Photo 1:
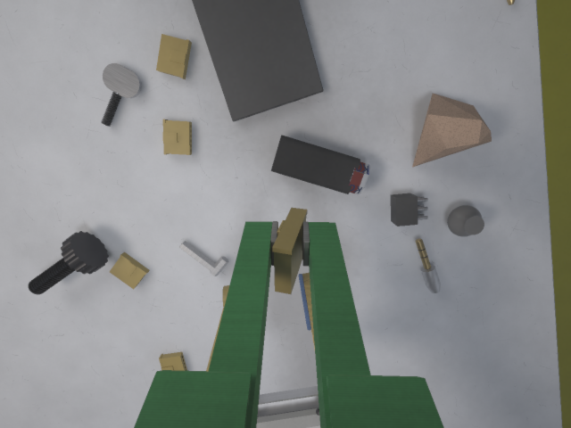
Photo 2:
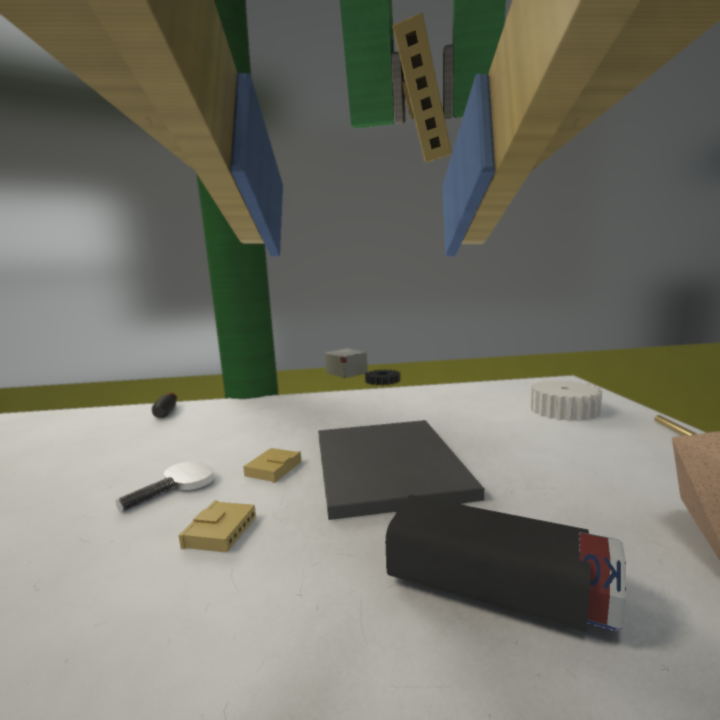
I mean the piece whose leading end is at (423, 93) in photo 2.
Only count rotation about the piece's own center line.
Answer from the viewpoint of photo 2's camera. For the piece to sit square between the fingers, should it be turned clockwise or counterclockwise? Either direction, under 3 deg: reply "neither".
clockwise
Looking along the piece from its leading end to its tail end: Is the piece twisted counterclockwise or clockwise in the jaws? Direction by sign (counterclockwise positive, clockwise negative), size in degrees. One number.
13
